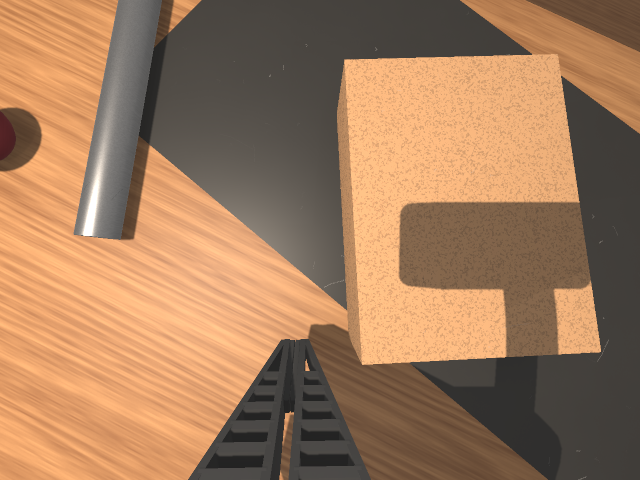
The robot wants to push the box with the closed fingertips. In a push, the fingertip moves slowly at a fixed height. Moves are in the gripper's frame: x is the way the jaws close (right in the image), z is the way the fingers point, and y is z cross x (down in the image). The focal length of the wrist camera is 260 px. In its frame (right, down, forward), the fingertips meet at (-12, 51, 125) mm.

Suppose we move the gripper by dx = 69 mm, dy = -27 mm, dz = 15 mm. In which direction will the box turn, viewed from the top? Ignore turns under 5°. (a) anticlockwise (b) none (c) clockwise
a
